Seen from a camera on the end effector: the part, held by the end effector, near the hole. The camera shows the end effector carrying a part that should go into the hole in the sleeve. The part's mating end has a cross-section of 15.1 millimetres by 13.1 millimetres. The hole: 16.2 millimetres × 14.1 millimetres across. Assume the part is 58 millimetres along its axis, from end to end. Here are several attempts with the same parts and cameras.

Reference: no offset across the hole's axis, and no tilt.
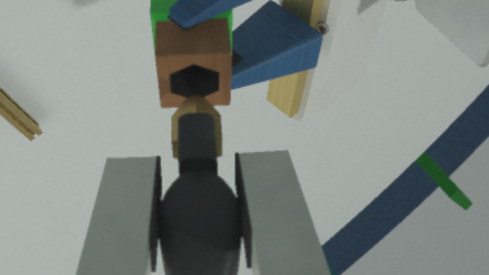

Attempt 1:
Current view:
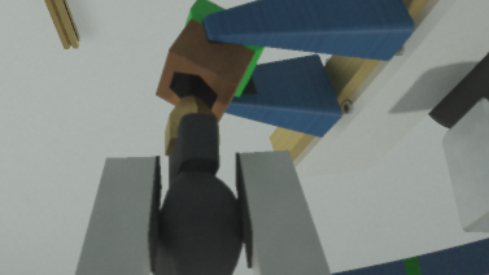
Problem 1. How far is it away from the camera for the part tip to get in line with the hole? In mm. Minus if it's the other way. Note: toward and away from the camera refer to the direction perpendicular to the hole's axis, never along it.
2.0
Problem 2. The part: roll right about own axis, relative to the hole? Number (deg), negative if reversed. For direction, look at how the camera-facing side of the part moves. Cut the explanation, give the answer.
-2
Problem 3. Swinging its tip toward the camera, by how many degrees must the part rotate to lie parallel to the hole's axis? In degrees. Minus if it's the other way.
10

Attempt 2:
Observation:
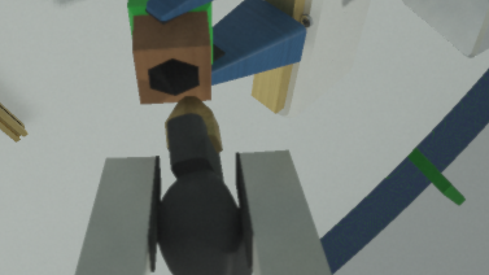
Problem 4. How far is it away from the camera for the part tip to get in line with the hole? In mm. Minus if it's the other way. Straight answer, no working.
-4.4
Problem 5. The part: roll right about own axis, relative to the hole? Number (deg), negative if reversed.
-15
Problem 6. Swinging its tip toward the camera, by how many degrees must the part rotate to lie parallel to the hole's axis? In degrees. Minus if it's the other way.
0

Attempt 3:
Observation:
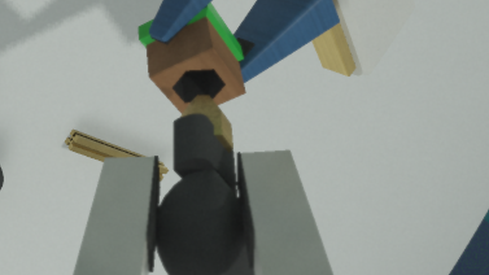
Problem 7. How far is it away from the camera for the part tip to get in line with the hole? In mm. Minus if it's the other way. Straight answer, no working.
5.2
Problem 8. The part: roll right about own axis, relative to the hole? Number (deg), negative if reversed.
2
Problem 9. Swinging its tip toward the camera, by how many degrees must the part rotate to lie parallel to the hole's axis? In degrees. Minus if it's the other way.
-2

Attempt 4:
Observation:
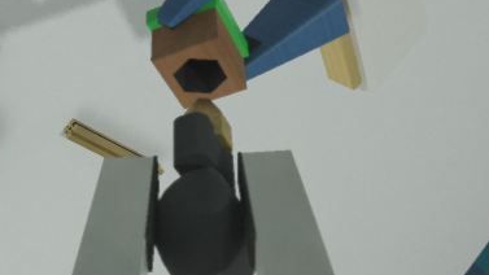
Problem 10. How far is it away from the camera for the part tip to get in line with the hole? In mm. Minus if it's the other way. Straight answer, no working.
0.1
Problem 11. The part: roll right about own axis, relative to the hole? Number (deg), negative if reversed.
0
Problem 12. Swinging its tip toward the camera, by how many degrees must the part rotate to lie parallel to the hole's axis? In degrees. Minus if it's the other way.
0

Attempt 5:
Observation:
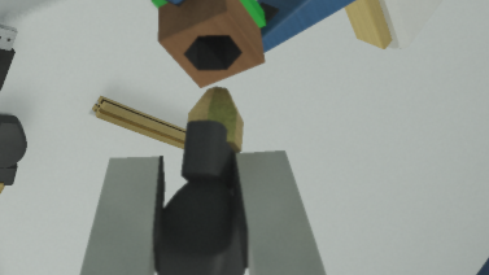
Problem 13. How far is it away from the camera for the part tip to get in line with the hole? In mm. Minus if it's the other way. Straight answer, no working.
-5.3
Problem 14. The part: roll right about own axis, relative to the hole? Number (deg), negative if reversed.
13
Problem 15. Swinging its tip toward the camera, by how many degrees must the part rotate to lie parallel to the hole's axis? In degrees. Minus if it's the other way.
-16

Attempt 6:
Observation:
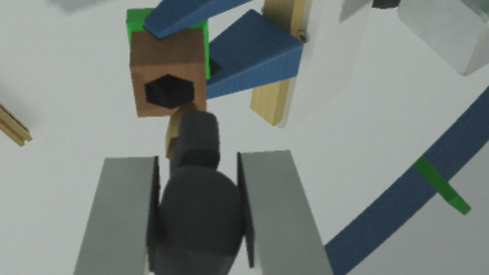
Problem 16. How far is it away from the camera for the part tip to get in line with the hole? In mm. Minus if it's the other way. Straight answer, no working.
-1.1
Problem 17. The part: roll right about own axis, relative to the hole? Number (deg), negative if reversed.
14
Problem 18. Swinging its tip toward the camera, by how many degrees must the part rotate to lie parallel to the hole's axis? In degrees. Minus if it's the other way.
9

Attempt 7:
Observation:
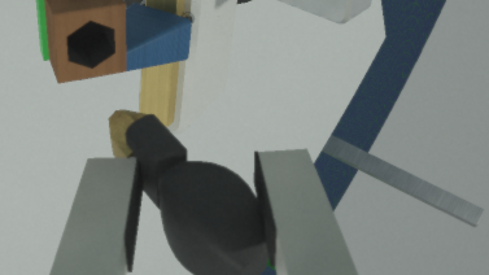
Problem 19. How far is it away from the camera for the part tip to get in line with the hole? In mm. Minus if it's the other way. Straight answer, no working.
-14.2
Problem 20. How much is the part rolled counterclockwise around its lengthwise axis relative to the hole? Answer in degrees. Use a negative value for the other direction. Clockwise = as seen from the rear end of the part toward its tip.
8
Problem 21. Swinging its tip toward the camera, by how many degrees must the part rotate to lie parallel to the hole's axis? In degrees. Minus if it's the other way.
-11
